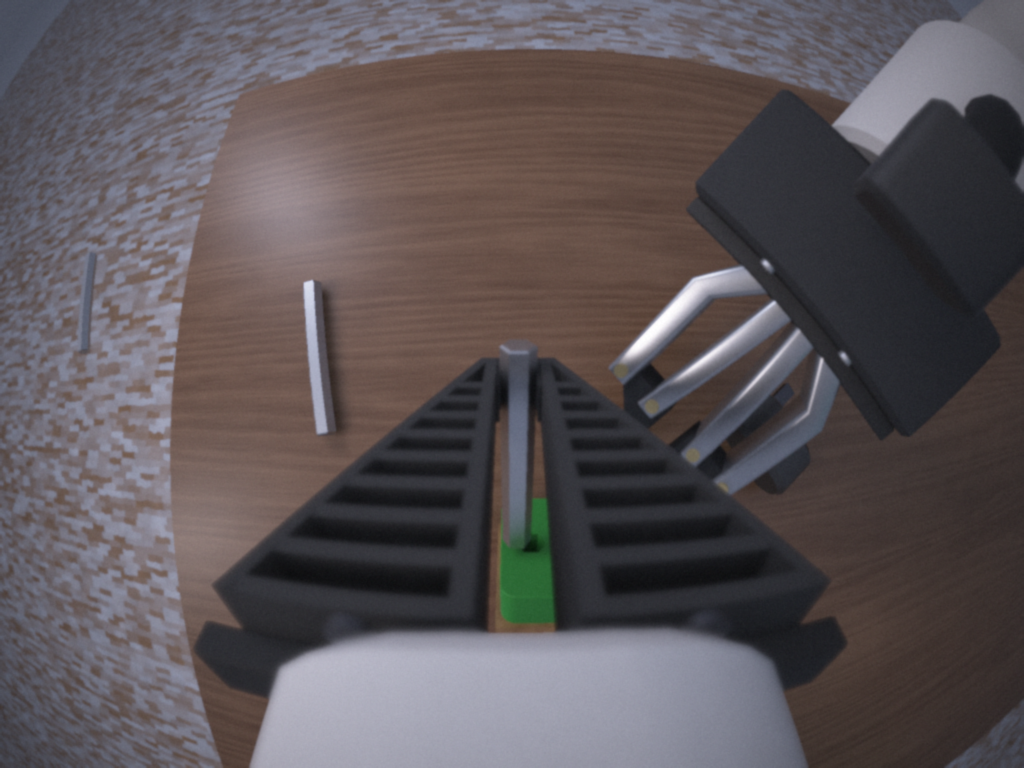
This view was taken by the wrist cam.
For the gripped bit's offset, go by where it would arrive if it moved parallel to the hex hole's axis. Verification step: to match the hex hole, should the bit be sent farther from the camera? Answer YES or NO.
YES
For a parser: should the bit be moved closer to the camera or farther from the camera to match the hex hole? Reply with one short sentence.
It should be moved farther from the camera.
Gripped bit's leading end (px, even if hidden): [516, 540]
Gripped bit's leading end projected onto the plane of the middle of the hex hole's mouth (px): [516, 547]
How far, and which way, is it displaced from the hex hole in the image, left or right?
5.1 mm left
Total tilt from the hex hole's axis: 1 degree
